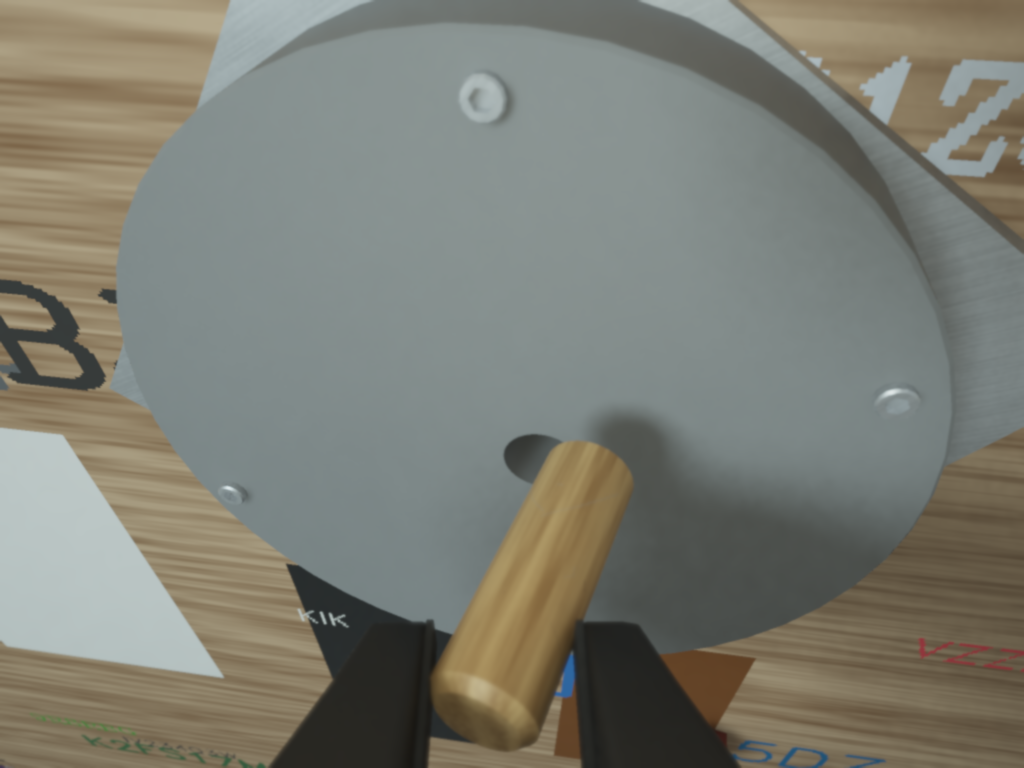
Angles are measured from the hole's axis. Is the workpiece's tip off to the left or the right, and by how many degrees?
The right, 12°

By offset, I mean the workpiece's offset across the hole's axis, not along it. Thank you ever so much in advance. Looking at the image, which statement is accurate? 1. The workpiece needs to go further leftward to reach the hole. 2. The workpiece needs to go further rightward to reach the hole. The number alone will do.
1

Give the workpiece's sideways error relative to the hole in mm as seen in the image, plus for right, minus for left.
+8.2 mm

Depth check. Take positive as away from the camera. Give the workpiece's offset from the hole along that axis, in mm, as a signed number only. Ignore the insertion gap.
-15.0

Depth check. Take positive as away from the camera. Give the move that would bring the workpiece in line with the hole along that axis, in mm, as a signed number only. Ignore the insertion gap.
+15.0

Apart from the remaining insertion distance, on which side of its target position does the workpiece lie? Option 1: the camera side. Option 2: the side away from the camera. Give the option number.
1

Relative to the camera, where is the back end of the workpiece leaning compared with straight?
Toward the camera

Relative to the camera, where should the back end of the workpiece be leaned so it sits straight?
Away from the camera
